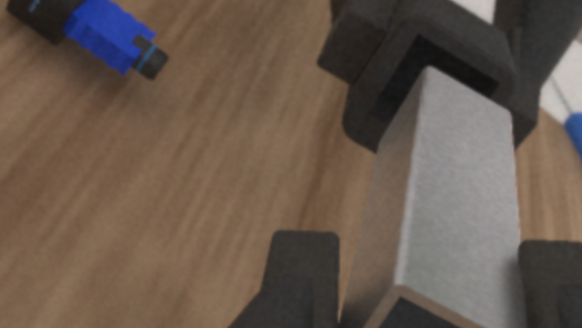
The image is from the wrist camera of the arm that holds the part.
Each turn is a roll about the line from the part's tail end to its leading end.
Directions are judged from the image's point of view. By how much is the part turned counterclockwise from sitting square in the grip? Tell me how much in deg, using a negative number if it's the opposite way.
-27
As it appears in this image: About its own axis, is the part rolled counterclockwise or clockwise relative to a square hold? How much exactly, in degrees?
27° clockwise
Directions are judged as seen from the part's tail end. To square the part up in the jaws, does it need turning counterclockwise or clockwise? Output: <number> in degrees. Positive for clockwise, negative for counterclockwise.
-27
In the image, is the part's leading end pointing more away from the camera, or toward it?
away
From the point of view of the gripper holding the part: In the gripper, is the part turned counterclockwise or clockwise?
clockwise
